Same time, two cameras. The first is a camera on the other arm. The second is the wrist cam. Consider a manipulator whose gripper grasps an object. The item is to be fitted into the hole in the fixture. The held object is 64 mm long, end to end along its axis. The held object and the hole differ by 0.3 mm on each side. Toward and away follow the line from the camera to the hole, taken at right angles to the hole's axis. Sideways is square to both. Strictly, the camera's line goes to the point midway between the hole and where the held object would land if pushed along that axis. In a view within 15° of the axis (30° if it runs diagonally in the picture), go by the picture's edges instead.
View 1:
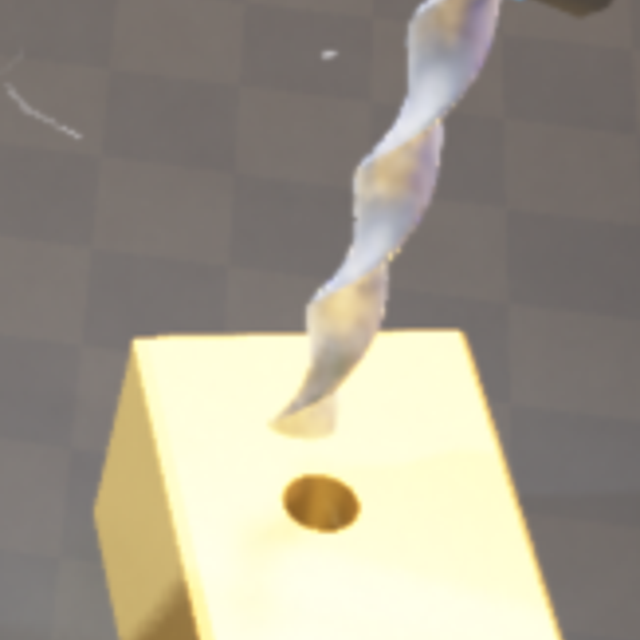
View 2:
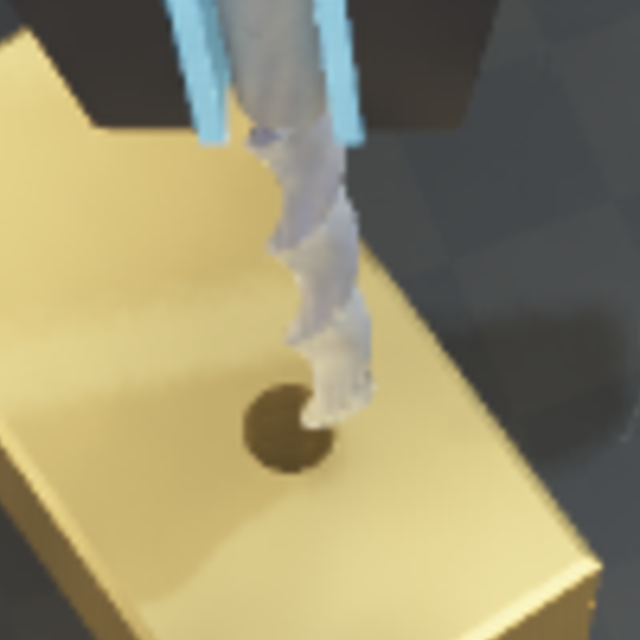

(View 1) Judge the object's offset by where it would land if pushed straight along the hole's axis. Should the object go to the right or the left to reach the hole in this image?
The right
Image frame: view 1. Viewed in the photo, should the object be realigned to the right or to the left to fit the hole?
Right
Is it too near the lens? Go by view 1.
No
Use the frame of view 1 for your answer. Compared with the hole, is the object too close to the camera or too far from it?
Too far
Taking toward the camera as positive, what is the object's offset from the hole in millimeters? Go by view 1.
-0.9 mm
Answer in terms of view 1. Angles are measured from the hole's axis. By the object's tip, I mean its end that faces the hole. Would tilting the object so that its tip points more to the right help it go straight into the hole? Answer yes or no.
yes
